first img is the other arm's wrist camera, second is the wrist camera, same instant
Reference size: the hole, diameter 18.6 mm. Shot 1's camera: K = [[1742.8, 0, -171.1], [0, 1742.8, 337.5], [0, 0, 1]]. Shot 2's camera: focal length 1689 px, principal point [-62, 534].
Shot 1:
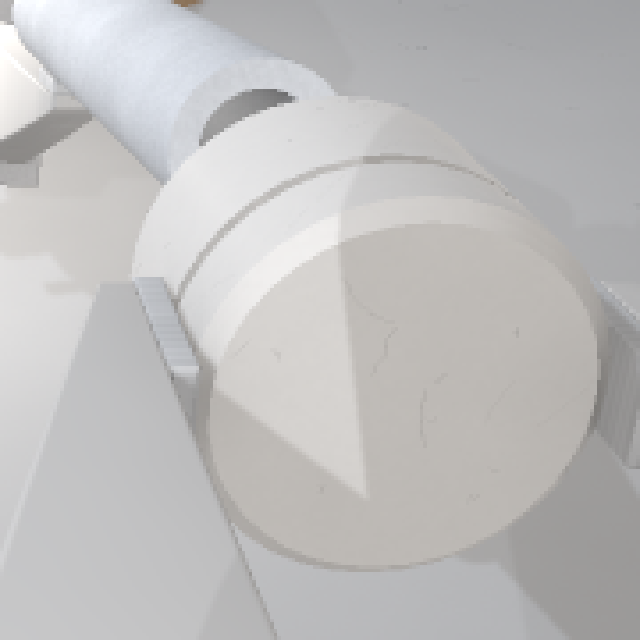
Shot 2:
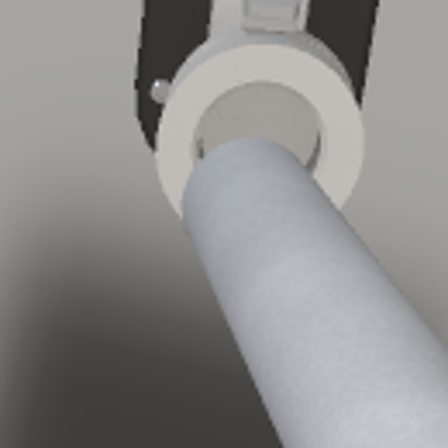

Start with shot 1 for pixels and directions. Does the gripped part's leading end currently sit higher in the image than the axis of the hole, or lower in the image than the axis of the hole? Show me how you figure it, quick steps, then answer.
Leading end at [259, 149], hole at [313, 272]
Gap along the axis ≈ 27.3 mm
Pushed straight in, it lands at [337, 257]
Its miss has a component of 15.1 px up in the image
Scale that way ≈ 10.78 px/mm
Offset = 15.1 / 10.78 = 1.4 mm
Answer: Higher

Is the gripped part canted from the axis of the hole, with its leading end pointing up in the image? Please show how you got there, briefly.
Leading end at [259, 149]
50 mm back along its center line: [158, 77]
If it were straight, that would be at [161, 14]
The difference has a component of 61.7 px down in the image
At about 7.72 px/mm, that's 61.7 / 7.72 = 8.0 mm
Its tail end leans asin(8.0 / 50) = 9° that way, so its leading end points up in the image
Answer: Yes

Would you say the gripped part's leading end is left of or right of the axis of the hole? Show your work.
Leading end at [259, 149], hole at [313, 272]
Gap along the axis ≈ 27.3 mm
Pushed straight in, it lands at [337, 257]
Its miss has a component of 21.6 px right
Scale that way ≈ 11.56 px/mm
Offset = 21.6 / 11.56 = 1.9 mm
Answer: Right
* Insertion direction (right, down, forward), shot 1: [0.02, 0.44, -0.90]
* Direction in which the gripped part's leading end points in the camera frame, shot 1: [0.02, 0.29, -0.96]
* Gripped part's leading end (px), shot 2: [246, 202]
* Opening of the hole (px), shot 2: [258, 149]
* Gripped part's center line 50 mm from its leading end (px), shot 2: [314, 315]
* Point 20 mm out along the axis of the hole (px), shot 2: [258, 178]
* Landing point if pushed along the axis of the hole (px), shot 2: [247, 160]

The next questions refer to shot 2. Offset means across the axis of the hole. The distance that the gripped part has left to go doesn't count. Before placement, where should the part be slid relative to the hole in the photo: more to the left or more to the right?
It should be slid more to the right.

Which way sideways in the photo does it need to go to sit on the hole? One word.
right
